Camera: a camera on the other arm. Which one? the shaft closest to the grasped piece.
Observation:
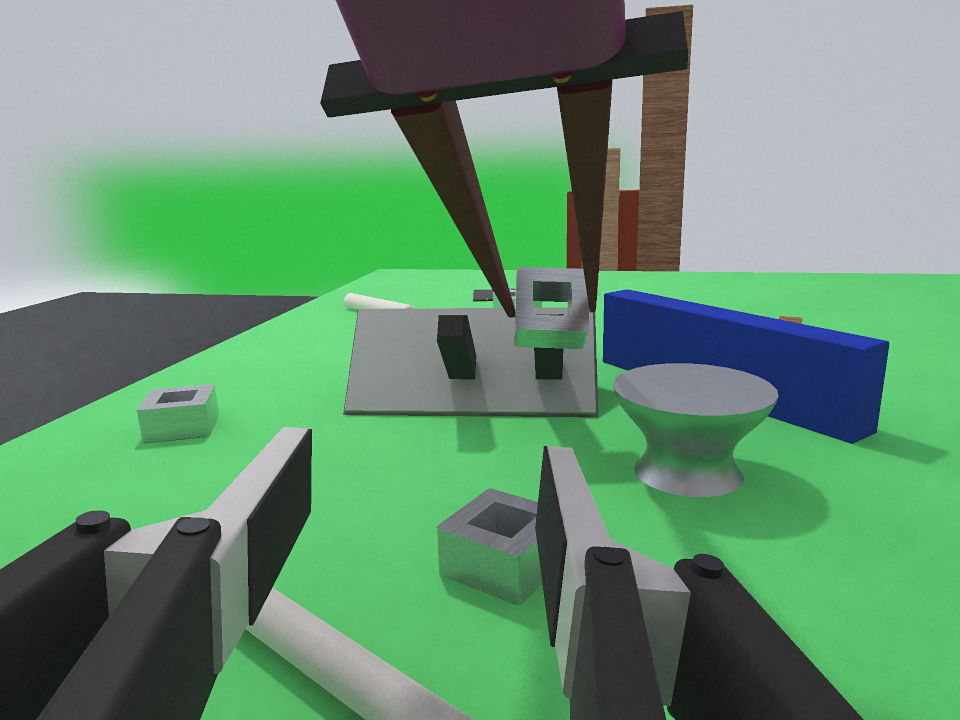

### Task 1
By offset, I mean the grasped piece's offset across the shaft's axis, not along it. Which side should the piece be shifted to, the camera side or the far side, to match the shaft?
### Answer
The camera side, 1.3 mm.
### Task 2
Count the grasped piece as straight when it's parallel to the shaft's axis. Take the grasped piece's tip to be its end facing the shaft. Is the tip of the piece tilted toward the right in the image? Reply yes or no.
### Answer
no
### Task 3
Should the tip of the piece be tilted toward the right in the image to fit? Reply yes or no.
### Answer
yes
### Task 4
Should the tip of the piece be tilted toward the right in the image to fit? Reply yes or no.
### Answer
yes
